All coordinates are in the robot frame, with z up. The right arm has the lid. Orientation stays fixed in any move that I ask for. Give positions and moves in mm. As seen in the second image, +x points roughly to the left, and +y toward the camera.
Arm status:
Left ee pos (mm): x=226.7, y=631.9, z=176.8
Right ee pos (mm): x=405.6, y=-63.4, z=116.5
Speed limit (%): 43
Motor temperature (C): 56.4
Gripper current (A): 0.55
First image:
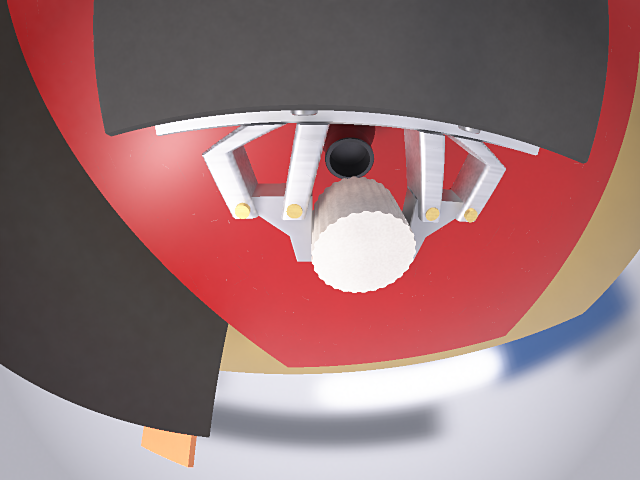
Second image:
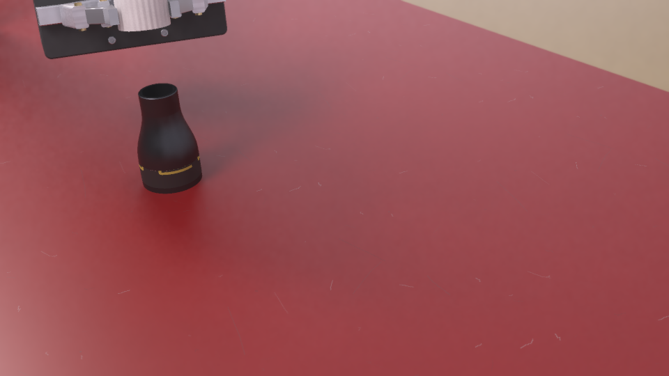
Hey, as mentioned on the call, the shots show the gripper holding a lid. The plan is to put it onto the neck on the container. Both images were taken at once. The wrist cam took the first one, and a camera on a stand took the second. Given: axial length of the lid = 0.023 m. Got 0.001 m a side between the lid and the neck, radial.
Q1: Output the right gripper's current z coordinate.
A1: 116.5 mm
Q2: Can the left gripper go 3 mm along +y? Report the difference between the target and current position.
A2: x=0.0, y=3.0, z=0.0
